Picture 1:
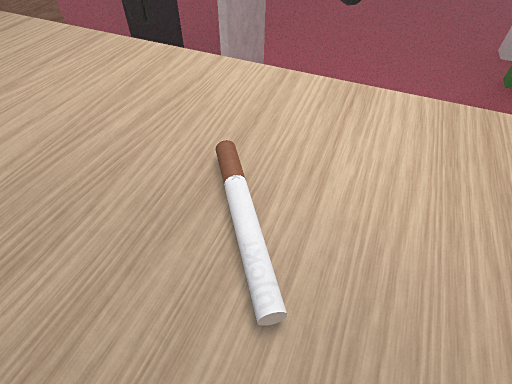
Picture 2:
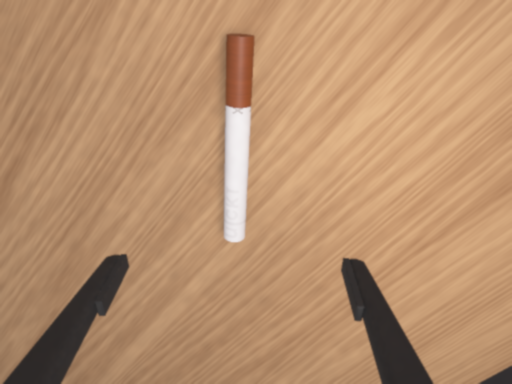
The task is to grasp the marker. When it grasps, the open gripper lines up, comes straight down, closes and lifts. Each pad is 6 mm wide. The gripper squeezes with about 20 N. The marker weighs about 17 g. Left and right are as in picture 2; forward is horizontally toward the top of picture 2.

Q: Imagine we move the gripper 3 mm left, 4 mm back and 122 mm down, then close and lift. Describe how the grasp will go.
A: It's held firmly, and lifts cleanly.

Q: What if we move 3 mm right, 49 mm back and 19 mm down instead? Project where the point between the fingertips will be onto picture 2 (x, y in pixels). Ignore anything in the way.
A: [246, 316]

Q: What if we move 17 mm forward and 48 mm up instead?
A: [216, 341]

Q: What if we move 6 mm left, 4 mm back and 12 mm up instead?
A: [216, 293]

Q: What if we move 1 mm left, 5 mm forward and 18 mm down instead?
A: [234, 224]
